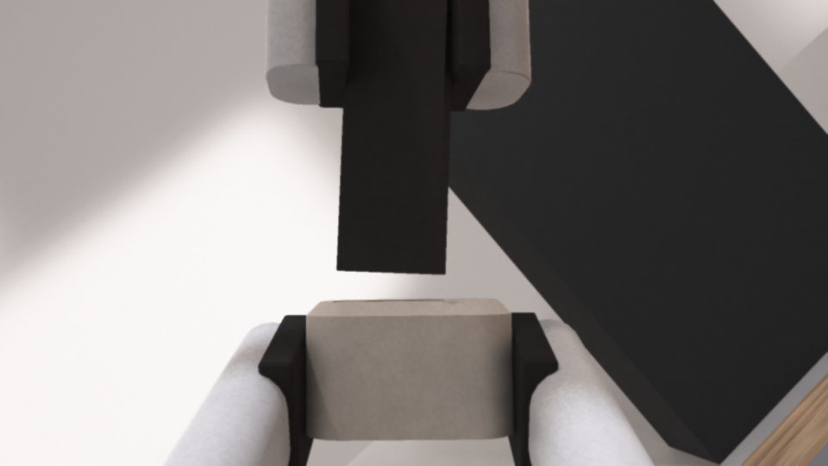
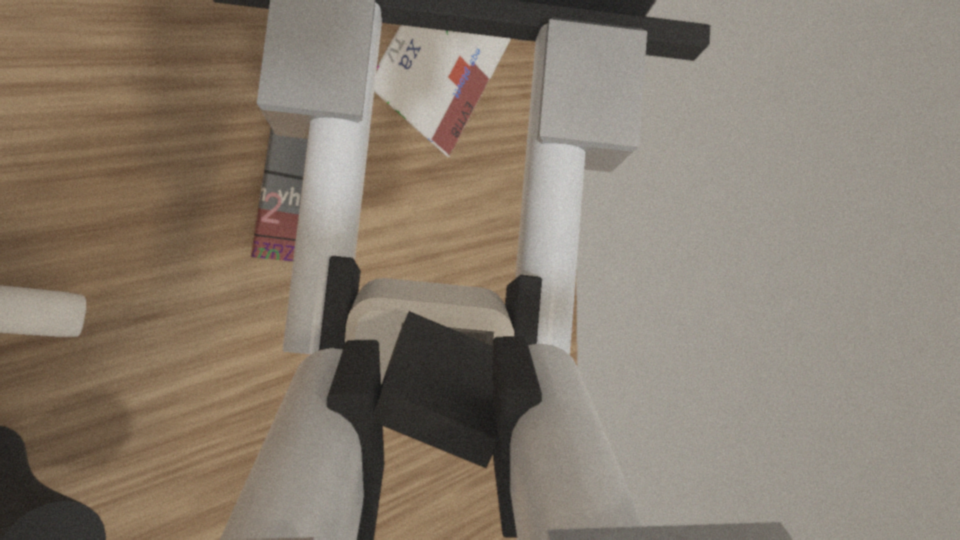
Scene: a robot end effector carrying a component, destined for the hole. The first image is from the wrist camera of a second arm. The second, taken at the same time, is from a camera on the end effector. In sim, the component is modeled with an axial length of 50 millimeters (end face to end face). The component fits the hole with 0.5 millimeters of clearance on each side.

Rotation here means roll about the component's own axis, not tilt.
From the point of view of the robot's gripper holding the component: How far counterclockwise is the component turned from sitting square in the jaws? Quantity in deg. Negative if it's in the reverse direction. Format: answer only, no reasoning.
-24
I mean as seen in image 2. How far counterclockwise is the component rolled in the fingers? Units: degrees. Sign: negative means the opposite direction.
-24
